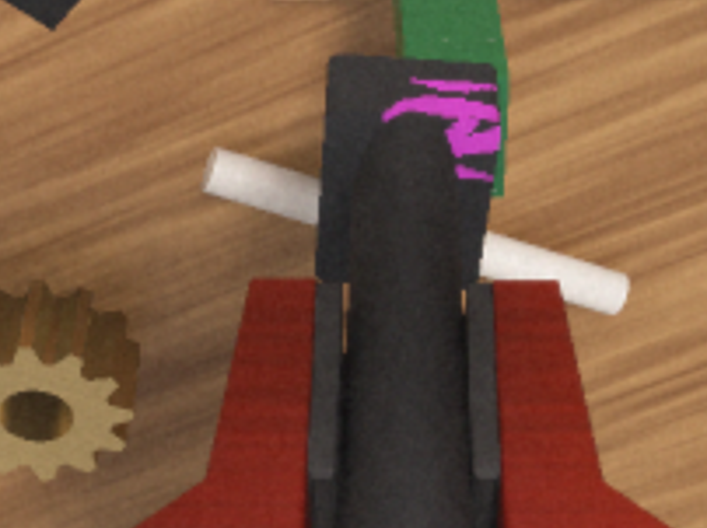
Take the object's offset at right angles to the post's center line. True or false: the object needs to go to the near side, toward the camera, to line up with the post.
False

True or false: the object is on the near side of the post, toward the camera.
True

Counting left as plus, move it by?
-5.0 mm

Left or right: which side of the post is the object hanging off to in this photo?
left

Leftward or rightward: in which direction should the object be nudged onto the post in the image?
Rightward

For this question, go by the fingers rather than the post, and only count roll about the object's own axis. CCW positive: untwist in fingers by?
+5°

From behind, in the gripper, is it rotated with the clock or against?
with

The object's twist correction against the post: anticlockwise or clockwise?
The twist correction is anticlockwise.

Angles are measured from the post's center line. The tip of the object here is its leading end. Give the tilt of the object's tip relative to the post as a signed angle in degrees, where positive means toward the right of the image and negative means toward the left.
+3°
